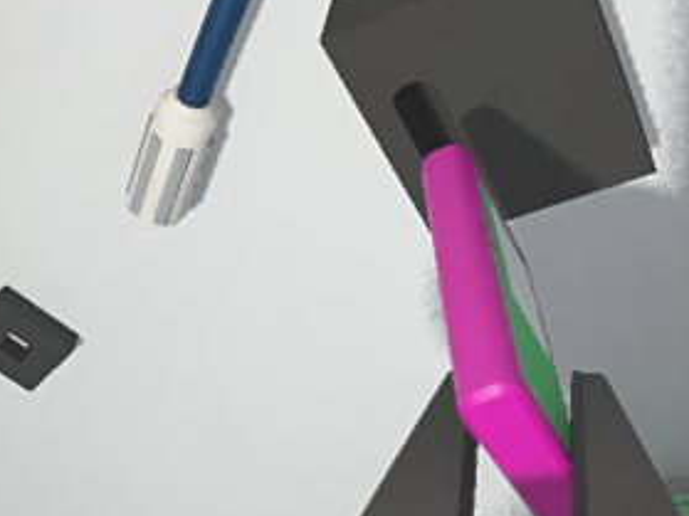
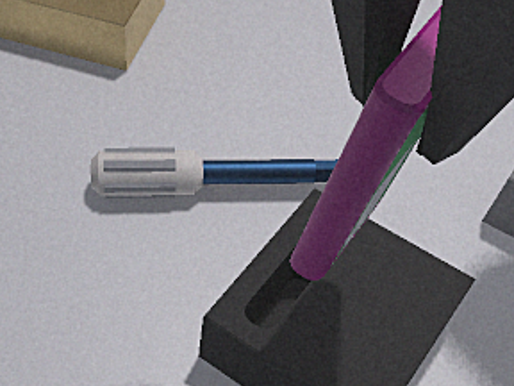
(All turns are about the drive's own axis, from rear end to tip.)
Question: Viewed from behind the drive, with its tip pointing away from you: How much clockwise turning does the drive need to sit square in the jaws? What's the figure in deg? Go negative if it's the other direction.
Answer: 22.7
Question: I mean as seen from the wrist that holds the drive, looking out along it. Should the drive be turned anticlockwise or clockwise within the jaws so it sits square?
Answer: Clockwise
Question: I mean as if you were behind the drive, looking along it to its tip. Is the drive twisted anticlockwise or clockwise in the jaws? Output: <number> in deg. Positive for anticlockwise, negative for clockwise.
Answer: 22.7
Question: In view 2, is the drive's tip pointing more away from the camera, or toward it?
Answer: Away
